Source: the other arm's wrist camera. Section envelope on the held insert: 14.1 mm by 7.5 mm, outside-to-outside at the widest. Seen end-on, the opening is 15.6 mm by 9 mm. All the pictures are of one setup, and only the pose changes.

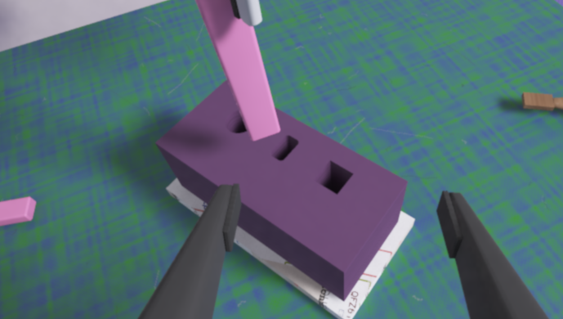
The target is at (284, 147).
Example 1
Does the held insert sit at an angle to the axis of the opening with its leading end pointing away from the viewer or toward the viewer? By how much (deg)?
away, 7°
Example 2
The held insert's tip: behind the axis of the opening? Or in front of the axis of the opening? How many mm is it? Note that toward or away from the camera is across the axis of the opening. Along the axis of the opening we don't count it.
in front, 8 mm
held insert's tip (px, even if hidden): (264, 131)
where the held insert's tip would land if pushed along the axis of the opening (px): (272, 163)

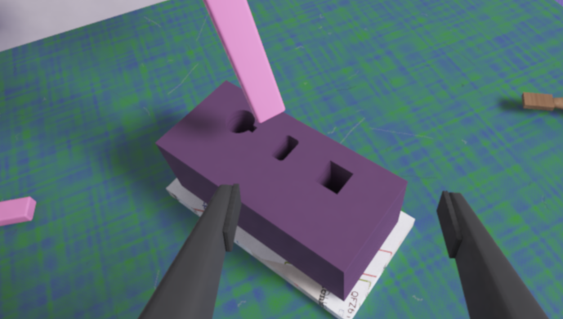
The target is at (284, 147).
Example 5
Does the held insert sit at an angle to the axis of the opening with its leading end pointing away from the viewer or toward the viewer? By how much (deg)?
toward, 7°
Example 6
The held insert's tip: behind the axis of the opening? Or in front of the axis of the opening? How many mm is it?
0 mm
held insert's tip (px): (269, 113)
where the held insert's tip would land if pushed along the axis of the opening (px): (277, 149)

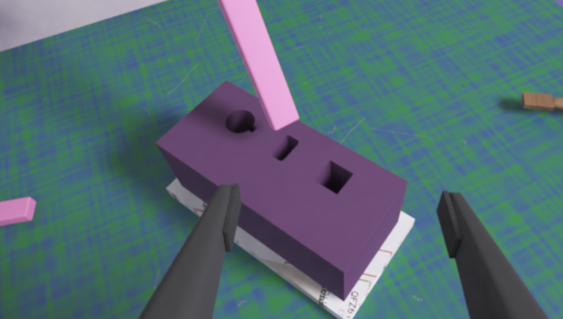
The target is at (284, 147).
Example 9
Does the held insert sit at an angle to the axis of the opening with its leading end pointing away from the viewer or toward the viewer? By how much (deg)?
toward, 25°
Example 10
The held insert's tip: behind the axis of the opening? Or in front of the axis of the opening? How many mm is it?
behind, 2 mm
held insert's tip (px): (285, 123)
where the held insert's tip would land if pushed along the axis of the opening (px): (288, 143)

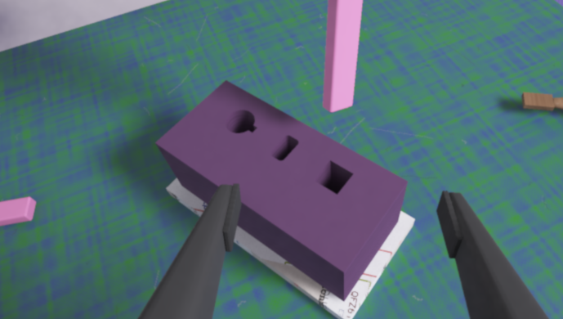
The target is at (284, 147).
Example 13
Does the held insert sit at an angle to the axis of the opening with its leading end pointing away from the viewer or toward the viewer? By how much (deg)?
toward, 19°
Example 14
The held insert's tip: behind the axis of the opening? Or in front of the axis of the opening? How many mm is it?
behind, 7 mm
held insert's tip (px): (337, 107)
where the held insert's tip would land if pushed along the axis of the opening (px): (337, 131)

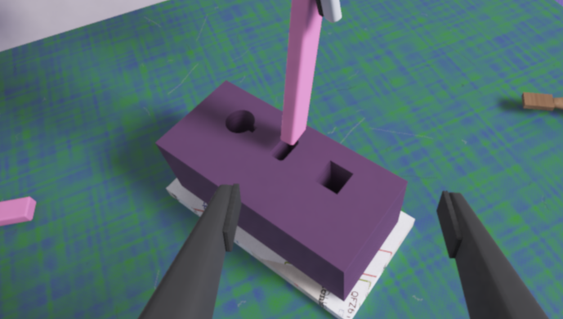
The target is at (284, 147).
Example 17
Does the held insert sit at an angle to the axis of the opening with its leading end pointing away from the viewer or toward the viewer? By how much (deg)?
toward, 1°
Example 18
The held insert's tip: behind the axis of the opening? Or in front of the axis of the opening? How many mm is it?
0 mm
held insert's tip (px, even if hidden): (293, 134)
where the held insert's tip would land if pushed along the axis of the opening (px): (294, 145)

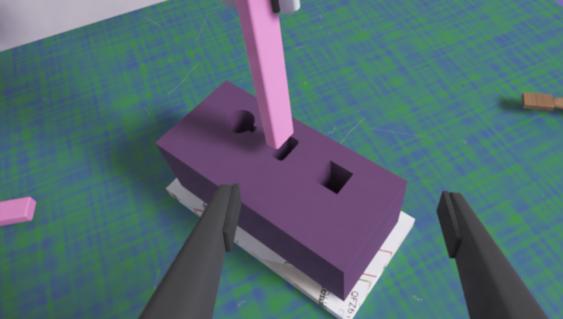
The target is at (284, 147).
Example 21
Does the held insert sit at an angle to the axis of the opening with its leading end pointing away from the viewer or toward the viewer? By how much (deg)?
toward, 1°
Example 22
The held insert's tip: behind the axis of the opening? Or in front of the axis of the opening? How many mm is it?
in front, 1 mm
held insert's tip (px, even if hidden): (280, 138)
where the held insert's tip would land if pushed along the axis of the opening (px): (282, 150)
